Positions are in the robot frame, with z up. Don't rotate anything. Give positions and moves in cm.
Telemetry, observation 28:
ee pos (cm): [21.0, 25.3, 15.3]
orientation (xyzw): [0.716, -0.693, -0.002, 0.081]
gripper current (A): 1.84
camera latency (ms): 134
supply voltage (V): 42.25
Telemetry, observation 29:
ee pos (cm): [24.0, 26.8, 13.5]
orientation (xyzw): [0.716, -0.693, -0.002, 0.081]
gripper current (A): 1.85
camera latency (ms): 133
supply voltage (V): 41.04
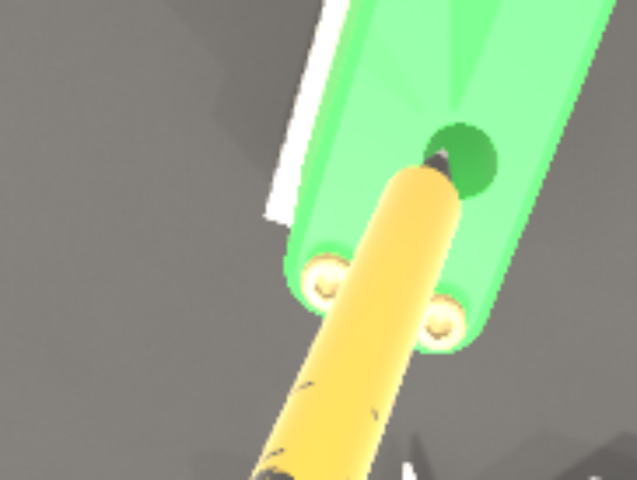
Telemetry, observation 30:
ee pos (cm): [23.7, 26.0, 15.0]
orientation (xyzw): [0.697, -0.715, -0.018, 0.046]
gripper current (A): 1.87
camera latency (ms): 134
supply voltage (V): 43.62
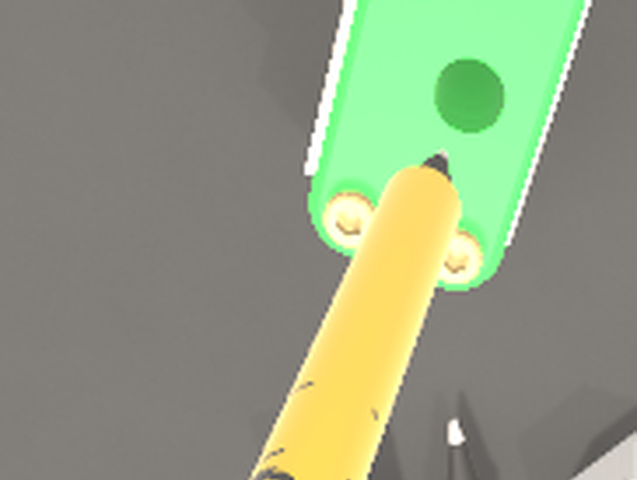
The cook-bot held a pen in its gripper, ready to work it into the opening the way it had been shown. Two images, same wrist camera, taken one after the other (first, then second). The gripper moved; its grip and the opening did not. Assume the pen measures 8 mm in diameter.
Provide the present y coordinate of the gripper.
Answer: 26.0
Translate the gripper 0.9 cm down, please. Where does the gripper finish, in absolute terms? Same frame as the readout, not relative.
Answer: [23.7, 26.0, 14.1]
